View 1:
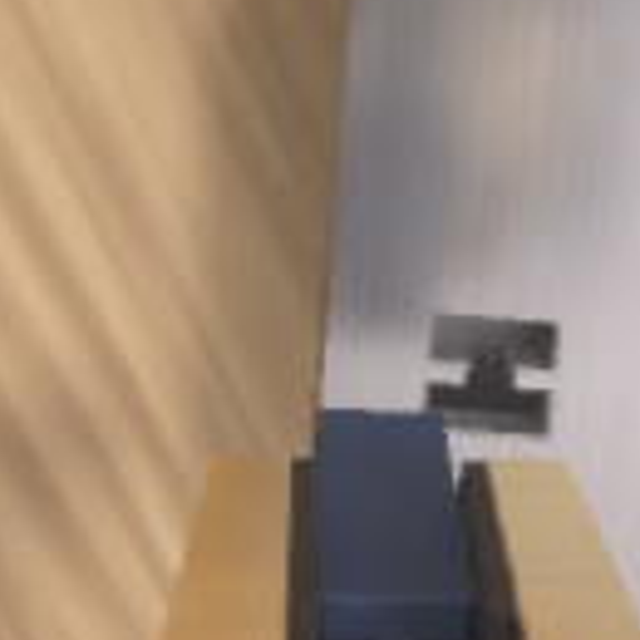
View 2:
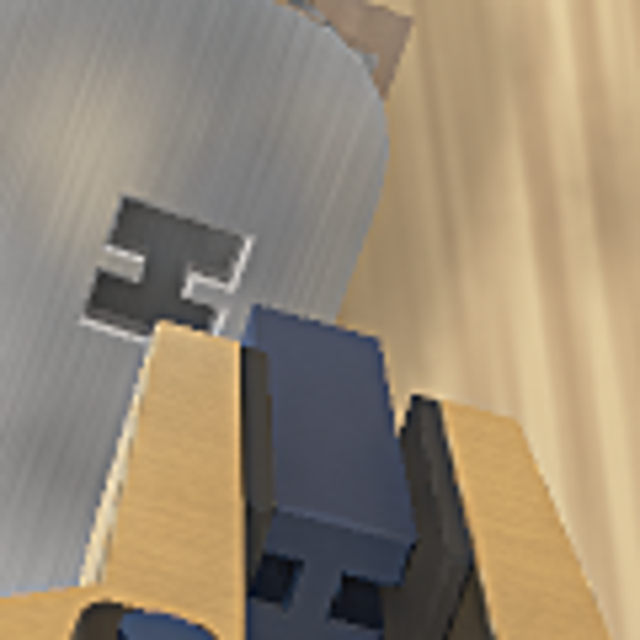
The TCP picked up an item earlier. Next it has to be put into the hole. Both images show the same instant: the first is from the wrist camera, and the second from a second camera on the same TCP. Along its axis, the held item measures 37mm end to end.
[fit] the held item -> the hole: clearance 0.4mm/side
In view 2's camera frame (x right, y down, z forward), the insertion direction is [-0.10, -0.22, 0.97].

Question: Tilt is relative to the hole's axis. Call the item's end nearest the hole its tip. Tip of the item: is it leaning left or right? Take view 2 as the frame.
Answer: Right.

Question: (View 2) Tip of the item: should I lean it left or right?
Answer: Left.

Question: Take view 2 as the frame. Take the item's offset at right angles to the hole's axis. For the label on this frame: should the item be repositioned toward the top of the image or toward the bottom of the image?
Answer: Top

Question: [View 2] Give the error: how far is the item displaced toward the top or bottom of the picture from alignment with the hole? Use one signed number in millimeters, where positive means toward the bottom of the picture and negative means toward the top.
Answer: +3.2 mm

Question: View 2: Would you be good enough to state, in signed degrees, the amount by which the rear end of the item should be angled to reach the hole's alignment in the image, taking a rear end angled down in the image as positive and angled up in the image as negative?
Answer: -4°
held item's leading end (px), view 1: [378, 467]
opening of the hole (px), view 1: [490, 378]
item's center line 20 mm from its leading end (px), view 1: [386, 563]
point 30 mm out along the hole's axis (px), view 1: [505, 529]
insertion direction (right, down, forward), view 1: [0.00, -0.36, 0.93]
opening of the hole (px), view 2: [165, 279]
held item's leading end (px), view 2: [297, 379]
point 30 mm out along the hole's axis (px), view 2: [178, 379]
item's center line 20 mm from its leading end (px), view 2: [305, 481]
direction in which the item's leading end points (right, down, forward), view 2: [-0.04, -0.29, 0.96]
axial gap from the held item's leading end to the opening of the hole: 20.0 mm
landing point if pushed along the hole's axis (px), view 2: [276, 312]
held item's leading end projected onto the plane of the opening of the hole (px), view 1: [380, 372]

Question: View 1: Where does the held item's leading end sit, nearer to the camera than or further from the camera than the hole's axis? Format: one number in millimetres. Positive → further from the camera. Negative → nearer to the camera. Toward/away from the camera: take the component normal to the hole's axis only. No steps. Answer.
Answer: -1.0

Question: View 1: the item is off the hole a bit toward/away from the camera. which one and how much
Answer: toward, 1.0 mm

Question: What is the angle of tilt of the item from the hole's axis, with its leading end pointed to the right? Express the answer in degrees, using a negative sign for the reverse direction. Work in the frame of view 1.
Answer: -2
